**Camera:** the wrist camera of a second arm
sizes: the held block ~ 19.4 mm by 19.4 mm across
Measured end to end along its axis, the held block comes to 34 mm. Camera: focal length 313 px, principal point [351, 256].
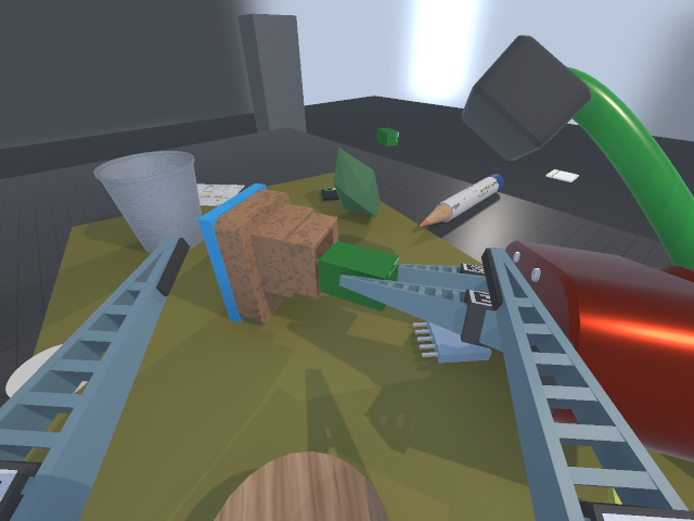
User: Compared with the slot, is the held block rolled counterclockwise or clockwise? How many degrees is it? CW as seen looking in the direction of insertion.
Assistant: 1° clockwise
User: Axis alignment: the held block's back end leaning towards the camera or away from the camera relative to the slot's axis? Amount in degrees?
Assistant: 6° towards
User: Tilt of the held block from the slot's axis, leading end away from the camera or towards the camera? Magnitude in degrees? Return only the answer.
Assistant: 6° away
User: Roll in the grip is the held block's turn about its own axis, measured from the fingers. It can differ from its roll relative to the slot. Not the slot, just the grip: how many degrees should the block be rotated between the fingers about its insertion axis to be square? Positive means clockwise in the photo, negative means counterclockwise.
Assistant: 22°
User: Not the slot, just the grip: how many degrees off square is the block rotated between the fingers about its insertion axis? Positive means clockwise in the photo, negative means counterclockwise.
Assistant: -22°
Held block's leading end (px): [328, 266]
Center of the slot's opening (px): [327, 256]
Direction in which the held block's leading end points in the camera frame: [-0.89, -0.23, 0.39]
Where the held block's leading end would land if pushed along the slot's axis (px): [323, 264]
